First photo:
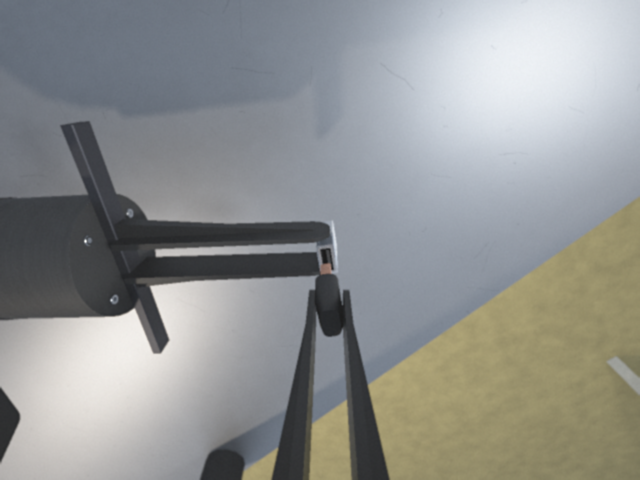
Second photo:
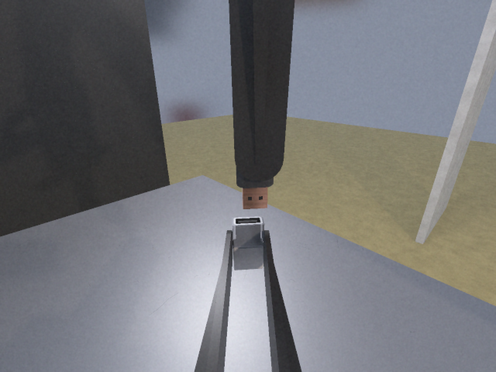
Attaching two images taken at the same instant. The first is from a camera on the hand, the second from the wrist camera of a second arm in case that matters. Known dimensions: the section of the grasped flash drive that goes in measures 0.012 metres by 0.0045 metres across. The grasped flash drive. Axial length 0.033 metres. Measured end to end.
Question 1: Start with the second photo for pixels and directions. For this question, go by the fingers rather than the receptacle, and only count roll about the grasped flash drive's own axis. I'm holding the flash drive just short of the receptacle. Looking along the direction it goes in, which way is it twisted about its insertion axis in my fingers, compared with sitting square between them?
Counterclockwise
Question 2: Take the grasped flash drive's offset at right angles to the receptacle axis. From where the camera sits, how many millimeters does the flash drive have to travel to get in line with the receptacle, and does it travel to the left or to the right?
3.4 mm, to the left
